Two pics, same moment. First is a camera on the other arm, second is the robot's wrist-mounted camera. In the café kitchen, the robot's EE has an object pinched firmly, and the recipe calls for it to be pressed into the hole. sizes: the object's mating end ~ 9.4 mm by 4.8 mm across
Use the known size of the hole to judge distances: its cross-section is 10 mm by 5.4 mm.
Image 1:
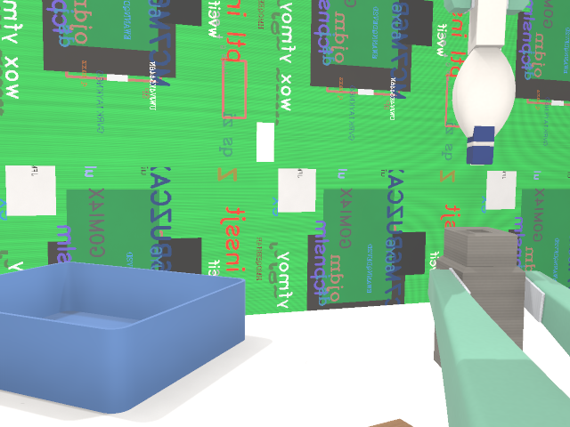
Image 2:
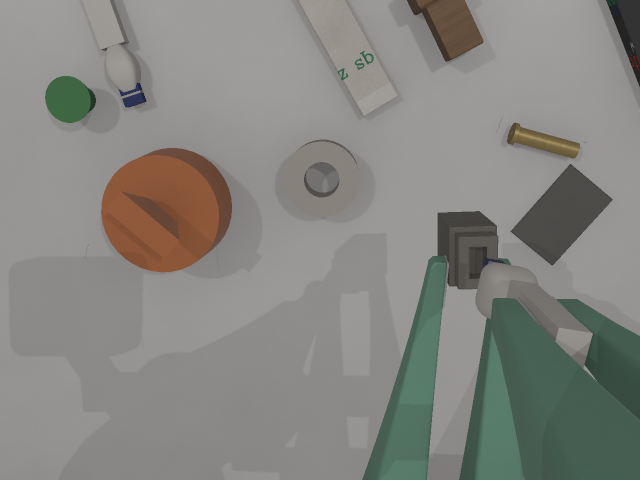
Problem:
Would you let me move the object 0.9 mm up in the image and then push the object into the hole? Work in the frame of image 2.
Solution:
No. That move goes the wrong way. Turn the object 12 degrees counterclockwise, as seen from its back end. Move the object 0.9 mm down in the image. Then slide it straight in.

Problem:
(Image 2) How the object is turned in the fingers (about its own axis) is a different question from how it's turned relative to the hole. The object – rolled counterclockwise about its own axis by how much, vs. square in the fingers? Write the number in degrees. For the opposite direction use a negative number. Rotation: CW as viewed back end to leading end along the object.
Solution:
-9

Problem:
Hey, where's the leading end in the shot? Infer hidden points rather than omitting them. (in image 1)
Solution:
(478, 164)

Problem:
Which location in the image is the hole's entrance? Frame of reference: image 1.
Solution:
(478, 230)

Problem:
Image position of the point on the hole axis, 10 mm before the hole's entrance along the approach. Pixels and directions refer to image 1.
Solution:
(480, 190)

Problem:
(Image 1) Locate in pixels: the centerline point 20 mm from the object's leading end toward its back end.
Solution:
(483, 83)

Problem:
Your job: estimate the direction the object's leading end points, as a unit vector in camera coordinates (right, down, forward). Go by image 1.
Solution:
[-0.03, 1.00, 0.08]

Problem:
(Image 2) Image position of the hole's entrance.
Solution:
(478, 263)

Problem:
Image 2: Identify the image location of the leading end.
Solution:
(489, 274)

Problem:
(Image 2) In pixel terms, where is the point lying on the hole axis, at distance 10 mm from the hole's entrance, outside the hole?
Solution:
(485, 271)

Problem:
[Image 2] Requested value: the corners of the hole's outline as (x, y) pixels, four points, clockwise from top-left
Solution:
(469, 247), (487, 247), (487, 278), (469, 279)

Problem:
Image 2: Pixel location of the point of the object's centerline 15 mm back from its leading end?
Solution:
(503, 290)

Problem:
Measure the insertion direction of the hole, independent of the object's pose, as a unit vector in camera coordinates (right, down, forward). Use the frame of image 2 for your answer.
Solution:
[0.04, -0.21, 0.98]

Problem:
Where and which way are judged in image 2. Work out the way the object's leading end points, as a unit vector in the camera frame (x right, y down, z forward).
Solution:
[0.02, -0.21, 0.98]

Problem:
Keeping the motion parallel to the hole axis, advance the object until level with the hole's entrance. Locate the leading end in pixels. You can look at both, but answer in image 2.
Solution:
(478, 260)

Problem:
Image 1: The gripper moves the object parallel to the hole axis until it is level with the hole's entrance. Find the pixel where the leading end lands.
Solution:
(476, 229)

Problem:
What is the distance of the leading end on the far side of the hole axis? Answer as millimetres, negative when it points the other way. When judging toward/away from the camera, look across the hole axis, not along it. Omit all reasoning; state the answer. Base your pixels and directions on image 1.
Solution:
0.8

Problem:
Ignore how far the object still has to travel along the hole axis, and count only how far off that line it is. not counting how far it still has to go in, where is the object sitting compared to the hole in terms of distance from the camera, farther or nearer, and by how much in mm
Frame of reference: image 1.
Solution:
farther, 0.8 mm
